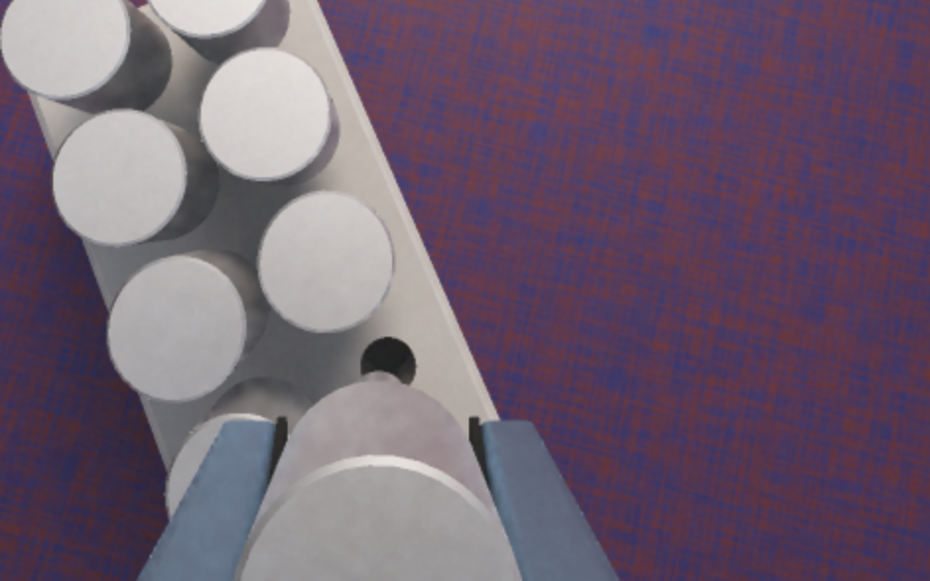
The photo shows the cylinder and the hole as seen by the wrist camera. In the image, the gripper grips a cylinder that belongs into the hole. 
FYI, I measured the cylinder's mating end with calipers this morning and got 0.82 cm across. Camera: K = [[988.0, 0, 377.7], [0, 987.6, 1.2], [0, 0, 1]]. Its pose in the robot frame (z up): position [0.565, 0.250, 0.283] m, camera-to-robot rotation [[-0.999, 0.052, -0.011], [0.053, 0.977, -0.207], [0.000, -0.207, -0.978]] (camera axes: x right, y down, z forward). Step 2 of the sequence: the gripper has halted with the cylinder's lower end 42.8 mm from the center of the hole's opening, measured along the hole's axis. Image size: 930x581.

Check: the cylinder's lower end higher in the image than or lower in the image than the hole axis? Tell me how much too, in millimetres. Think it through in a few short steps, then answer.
Leading end at (378, 400), hole at (388, 366)
Gap along the axis ≈ 42.8 mm
Pushed straight in, it lands at (378, 356)
Its miss has a component of 9.6 px toward the top of the picture
Scale that way ≈ 5.79 px/mm
Offset = 9.6 / 5.79 = 1.7 mm
Answer: higher, 1.7 mm

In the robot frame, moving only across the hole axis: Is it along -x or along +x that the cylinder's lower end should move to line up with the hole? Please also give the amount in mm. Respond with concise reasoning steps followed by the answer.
Move right ≈ 1.8 mm, along [-1.00, 0.05, 0.00]
Move toward the bottom of the picture ≈ 1.7 mm, along [0.05, 1.00, 0.00]
x: 1.8 × -1.0 + 1.7 × 0.05 = -1.7 mm
Answer: -x, 1.7 mm

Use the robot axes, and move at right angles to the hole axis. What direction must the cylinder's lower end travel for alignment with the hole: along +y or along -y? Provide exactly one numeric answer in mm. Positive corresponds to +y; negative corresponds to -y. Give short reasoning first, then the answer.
Move right ≈ 1.8 mm, along [-1.00, 0.05, 0.00]
Move toward the bottom of the picture ≈ 1.7 mm, along [0.05, 1.00, 0.00]
y: 1.8 × 0.05 + 1.7 × 1.0 = 1.8 mm
Answer: 1.8

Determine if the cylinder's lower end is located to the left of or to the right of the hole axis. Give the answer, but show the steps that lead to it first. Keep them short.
Leading end at (378, 400), hole at (388, 366)
Gap along the axis ≈ 42.8 mm
Pushed straight in, it lands at (378, 356)
Its miss has a component of 9.6 px left
Scale that way ≈ 5.49 px/mm
Offset = 9.6 / 5.49 = 1.7 mm
Answer: left

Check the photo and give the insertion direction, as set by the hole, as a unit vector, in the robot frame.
[0.00, 0.00, -1.00]

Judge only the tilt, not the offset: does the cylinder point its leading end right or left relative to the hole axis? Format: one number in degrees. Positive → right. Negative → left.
0

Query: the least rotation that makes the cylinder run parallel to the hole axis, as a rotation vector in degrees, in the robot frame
[0, 0, 0]

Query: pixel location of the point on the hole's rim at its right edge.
(416, 366)

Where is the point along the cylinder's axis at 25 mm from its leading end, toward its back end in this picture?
(378, 441)

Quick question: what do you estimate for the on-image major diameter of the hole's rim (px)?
59 px

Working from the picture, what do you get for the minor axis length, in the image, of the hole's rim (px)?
56 px

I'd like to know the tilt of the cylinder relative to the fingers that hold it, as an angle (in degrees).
32°

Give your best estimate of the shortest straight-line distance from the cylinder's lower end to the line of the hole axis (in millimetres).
2.4 mm
